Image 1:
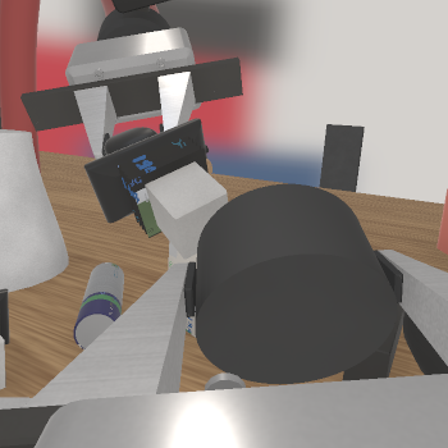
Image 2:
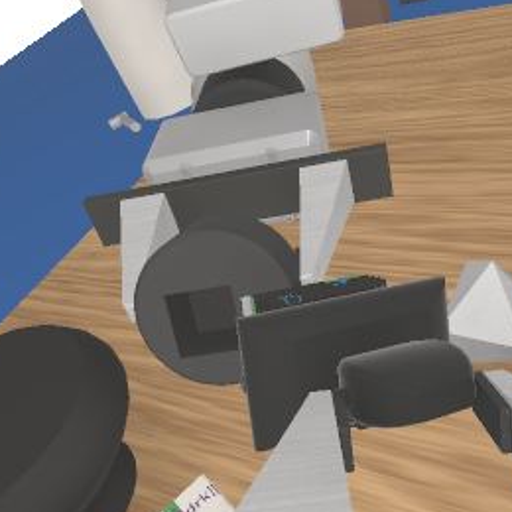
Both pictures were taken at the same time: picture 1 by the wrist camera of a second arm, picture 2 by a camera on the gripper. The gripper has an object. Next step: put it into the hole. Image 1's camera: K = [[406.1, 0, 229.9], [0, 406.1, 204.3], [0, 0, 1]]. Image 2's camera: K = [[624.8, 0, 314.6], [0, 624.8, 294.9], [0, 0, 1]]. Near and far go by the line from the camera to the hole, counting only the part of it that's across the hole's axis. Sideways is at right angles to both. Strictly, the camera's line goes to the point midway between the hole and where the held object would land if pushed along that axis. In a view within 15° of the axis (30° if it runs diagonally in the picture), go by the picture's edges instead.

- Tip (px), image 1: (206, 226)
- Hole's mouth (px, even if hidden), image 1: (289, 255)
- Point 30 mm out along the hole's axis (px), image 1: (275, 199)
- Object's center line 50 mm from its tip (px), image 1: (144, 160)
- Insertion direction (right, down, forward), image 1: [0.05, 0.58, -0.81]
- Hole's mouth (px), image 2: (204, 322)
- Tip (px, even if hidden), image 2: (280, 326)
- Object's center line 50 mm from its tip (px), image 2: (375, 368)
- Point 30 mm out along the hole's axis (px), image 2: (176, 362)
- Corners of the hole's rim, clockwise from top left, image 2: (163, 295), (230, 284), (245, 348), (180, 358)
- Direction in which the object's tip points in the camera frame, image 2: [-0.43, -0.12, 0.89]
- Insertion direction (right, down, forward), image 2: [0.07, -0.30, 0.95]
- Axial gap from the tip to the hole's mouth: 15.8 mm
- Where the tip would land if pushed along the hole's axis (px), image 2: (286, 307)
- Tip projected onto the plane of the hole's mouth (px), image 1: (206, 259)

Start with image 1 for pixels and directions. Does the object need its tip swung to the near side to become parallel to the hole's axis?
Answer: Yes

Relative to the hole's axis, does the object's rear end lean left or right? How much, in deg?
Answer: Left, 30°

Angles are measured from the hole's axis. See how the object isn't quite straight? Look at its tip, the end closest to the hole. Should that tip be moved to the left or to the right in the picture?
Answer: Left

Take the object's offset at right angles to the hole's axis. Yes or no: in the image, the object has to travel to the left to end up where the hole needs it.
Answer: No

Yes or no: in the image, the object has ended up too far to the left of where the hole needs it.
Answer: Yes

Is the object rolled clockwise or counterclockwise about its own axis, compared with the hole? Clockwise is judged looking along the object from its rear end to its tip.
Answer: Clockwise

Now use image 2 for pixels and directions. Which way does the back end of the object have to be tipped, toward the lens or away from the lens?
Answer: Away from the lens

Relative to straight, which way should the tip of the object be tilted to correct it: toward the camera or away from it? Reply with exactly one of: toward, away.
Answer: toward
